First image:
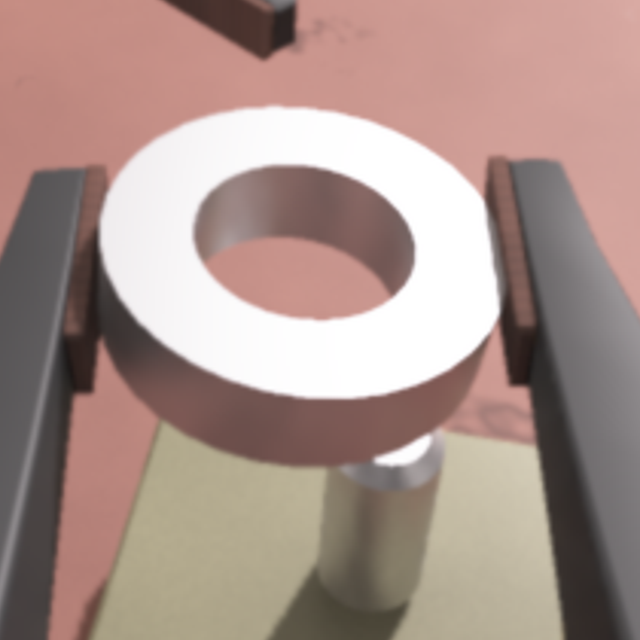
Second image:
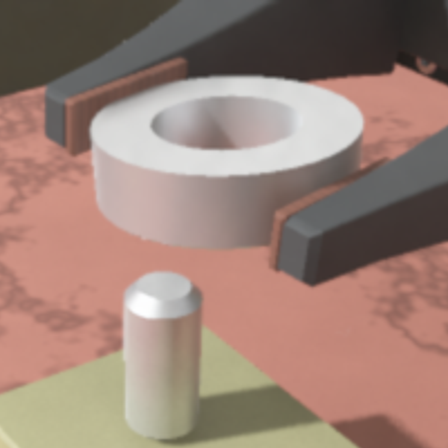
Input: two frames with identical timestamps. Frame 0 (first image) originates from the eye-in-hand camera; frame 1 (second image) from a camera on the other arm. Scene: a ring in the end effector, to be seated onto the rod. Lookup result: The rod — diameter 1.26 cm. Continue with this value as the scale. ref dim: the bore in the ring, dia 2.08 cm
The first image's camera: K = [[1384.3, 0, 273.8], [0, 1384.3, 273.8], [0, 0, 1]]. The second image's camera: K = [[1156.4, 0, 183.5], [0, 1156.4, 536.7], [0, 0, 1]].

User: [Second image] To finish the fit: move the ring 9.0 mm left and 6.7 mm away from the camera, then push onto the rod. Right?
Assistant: No. Swing the ring's rear end 4° right and 4° toward the camera, pivoting on its lower end. Then make that move, and slide it straight on.
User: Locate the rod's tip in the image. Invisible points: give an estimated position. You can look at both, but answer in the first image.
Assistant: (388, 431)
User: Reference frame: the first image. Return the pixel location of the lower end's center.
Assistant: (291, 312)
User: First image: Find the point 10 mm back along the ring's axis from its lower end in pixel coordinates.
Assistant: (305, 238)
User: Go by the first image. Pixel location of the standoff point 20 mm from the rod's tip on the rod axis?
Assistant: (407, 302)
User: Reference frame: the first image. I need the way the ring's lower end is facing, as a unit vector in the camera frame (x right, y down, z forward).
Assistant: [-0.12, 0.70, 0.71]
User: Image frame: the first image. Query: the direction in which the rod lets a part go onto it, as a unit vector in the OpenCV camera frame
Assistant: [-0.03, 0.70, 0.71]
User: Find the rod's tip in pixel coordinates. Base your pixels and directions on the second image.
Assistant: (163, 285)
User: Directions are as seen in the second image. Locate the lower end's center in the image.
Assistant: (227, 192)
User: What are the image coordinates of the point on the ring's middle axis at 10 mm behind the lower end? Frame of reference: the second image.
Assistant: (226, 122)
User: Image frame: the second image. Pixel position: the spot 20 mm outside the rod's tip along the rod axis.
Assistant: (165, 165)
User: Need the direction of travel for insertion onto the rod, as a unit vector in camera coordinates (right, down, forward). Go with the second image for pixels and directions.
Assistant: [-0.02, 0.73, 0.68]
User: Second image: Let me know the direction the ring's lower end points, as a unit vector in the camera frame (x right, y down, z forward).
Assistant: [0.04, 0.77, 0.64]
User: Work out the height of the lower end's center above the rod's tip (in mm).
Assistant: 19.5 mm
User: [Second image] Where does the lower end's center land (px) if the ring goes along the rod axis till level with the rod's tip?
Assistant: (221, 310)
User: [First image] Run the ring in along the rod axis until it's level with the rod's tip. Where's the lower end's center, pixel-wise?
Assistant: (284, 438)
